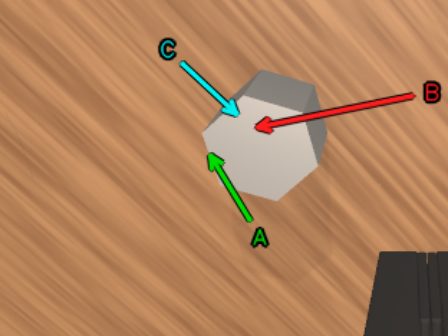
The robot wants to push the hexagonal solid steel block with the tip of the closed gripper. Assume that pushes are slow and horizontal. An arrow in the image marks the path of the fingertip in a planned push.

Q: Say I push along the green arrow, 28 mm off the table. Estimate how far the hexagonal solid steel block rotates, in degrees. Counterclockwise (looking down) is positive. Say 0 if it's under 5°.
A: -31
